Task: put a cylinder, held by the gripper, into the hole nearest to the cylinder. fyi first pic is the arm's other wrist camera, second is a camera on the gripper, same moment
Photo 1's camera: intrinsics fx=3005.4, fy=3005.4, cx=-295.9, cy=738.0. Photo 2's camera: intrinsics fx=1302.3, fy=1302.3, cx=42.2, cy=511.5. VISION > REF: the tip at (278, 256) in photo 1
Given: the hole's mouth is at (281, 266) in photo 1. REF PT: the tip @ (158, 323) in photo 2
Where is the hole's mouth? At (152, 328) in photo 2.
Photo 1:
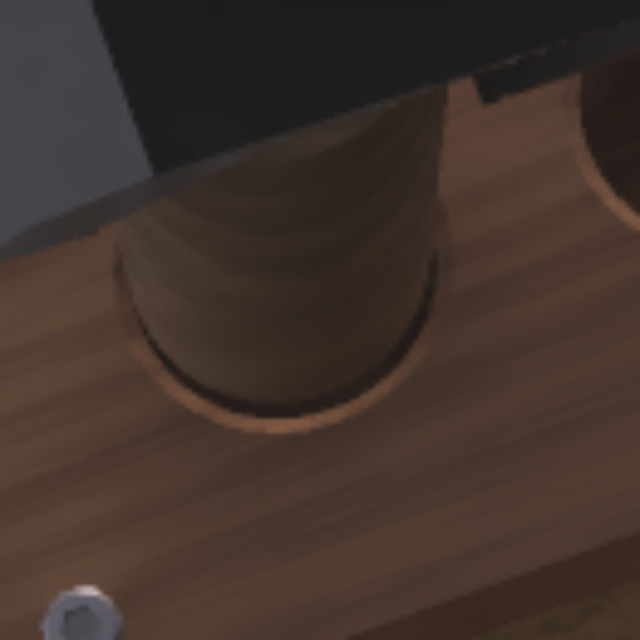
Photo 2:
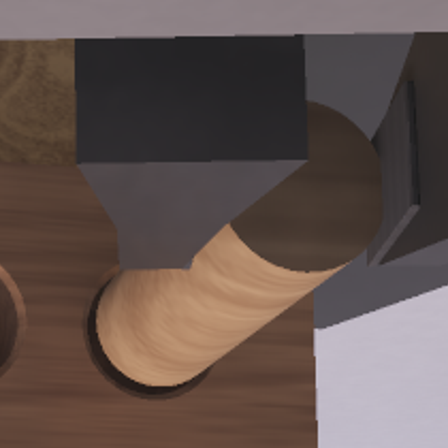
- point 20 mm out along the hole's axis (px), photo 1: (254, 179)
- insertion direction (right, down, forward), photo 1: [0.25, 0.06, 0.97]
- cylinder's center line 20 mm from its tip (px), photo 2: (206, 278)
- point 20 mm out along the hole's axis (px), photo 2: (206, 285)
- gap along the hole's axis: 3 mm
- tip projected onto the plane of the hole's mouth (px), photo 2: (152, 328)
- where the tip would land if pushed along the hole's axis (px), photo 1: (281, 266)

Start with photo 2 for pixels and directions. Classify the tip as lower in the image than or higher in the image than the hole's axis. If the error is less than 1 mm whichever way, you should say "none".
none

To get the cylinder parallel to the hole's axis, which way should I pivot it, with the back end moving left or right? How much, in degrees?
right, 3 degrees

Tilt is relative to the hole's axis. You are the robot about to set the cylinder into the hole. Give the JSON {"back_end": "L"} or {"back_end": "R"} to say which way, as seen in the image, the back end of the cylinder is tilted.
{"back_end": "L"}

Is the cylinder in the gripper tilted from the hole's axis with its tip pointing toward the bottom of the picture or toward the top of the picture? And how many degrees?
0 degrees

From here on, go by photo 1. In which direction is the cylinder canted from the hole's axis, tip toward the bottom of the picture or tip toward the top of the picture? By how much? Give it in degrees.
down, 1 degree
